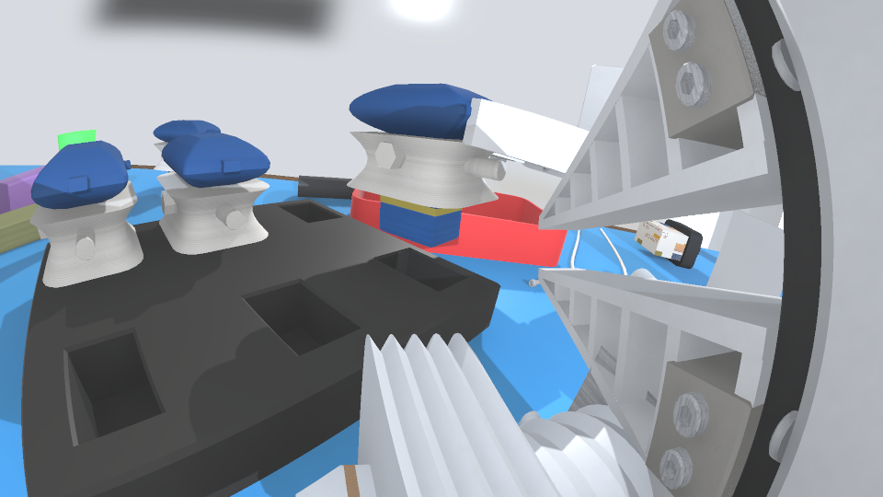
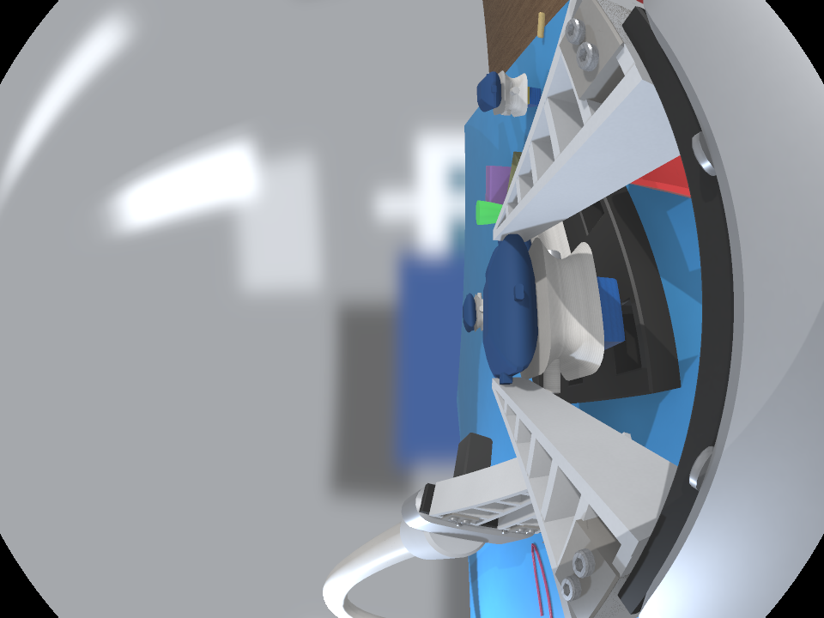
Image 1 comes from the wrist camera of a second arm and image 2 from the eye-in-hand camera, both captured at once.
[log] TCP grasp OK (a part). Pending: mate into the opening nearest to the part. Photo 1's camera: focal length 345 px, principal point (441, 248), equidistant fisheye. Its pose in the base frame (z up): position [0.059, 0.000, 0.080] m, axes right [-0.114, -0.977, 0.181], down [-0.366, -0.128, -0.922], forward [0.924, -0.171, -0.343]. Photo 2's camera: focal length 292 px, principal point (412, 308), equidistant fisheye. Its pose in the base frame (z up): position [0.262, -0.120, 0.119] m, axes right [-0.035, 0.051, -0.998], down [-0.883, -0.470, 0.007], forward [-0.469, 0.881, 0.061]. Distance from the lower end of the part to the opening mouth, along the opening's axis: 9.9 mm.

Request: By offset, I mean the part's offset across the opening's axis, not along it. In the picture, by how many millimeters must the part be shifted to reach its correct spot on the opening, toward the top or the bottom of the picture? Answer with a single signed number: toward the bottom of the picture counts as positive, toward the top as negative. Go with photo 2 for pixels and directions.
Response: +11.4 mm
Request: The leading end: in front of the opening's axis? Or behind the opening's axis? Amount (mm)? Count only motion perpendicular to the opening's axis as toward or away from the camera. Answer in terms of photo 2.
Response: In front, 4.2 mm
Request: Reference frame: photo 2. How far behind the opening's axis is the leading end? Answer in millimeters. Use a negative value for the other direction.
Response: -4.2
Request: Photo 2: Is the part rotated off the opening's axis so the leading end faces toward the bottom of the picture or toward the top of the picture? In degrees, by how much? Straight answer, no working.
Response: Down, 3°
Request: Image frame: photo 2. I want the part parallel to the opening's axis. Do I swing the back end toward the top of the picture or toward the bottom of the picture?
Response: Down
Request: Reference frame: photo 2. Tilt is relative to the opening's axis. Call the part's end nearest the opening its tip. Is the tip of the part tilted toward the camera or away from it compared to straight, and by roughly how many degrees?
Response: Toward the camera, 4°
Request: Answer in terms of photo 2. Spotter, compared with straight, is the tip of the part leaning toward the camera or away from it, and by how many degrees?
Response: Toward the camera, 4°
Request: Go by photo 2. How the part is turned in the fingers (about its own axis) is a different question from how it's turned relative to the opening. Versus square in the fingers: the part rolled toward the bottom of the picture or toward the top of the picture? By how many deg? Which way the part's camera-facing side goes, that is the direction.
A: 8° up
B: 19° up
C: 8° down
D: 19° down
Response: B
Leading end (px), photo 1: (418, 234)
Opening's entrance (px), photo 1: (422, 266)
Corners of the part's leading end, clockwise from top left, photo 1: (381, 230), (407, 223), (456, 238), (431, 247)
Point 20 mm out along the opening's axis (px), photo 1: (430, 221)
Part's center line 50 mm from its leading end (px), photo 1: (428, 118)
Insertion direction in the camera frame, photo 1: [-0.18, 0.92, 0.34]
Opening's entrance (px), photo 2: (622, 338)
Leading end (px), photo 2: (612, 315)
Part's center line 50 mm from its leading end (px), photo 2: (515, 310)
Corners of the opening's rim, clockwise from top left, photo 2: (606, 314), (628, 299), (640, 367), (615, 374)
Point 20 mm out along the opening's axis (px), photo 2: (591, 340)
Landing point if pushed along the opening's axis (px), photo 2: (627, 315)
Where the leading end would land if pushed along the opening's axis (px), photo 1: (414, 255)
